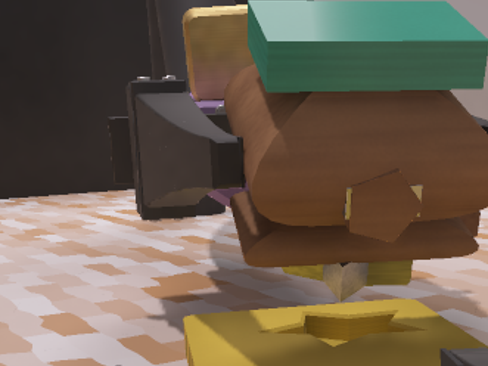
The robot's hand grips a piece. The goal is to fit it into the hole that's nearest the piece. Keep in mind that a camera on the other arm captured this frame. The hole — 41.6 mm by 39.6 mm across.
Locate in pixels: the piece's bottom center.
(347, 269)
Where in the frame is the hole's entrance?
(343, 325)
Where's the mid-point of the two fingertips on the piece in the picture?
(370, 156)
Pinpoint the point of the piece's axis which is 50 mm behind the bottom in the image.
(360, 81)
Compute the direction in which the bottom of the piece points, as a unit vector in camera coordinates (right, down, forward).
[-0.06, 0.83, 0.56]
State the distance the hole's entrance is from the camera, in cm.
25.7 cm
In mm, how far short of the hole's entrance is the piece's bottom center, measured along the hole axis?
15 mm
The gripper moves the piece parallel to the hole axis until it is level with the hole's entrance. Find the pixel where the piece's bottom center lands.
(349, 326)
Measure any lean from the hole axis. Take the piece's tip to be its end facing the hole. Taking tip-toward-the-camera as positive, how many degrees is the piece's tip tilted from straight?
-20 degrees
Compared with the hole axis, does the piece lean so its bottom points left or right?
left
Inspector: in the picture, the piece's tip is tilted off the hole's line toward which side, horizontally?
Left
